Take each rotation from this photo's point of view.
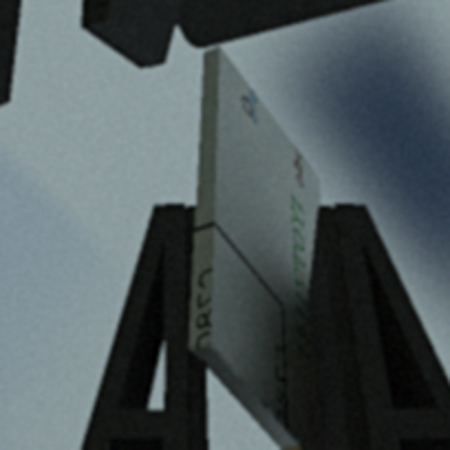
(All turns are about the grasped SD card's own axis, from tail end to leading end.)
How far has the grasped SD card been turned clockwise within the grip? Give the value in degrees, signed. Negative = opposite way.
-31
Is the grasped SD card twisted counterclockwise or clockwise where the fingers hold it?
Counterclockwise
